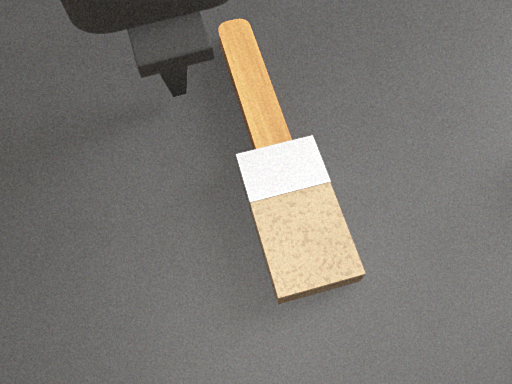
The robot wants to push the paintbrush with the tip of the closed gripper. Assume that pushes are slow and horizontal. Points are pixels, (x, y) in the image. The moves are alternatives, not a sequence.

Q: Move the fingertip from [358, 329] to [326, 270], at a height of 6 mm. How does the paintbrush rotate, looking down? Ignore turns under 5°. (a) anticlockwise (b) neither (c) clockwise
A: b

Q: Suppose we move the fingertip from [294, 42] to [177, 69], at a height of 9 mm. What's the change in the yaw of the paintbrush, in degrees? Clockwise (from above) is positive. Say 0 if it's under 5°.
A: -28

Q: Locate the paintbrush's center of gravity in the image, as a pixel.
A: [276, 158]
